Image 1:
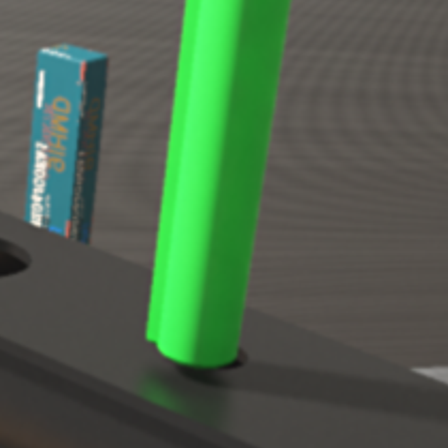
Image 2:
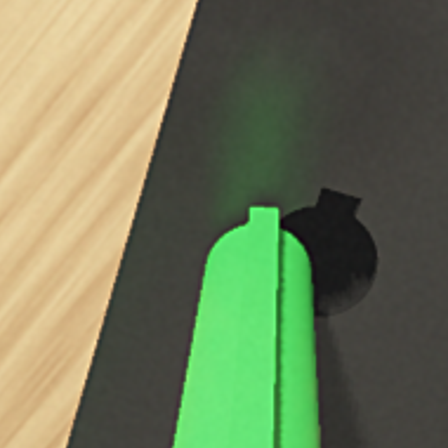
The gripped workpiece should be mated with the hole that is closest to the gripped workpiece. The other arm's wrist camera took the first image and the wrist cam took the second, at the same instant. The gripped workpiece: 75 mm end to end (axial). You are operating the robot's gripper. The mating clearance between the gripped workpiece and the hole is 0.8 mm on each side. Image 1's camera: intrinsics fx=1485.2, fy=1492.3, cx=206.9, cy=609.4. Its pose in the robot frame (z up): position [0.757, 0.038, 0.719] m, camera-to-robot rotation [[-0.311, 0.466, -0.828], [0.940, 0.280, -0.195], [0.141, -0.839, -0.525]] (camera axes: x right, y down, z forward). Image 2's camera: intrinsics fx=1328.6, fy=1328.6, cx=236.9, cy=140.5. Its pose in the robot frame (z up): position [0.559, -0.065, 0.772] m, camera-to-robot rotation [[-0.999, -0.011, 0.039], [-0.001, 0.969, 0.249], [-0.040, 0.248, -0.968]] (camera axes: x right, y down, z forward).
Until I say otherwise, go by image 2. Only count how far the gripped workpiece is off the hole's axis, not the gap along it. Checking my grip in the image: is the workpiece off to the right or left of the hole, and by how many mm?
Left, 6.5 mm
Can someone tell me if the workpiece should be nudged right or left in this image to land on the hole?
It should be nudged right.
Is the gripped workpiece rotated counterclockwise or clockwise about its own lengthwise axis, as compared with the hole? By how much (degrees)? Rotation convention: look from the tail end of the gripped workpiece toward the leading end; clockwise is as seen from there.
Counterclockwise, 12°
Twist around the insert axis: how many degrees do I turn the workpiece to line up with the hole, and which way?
12°, clockwise
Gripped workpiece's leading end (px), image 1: (197,354)
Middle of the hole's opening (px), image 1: (205,352)
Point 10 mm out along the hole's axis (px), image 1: (215,288)
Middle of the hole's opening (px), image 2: (318,262)
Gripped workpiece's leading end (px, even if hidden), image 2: (258,272)
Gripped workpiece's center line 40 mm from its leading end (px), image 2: (247,442)
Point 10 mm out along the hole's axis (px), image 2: (320,295)
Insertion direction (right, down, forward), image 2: [0.04, -0.25, 0.97]
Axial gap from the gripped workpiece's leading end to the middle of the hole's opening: 2.1 mm
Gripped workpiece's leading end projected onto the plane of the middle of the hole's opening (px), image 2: (259,265)
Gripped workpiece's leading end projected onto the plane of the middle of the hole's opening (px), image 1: (195,367)
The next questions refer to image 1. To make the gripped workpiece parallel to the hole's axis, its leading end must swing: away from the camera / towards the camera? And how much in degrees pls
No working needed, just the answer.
0°
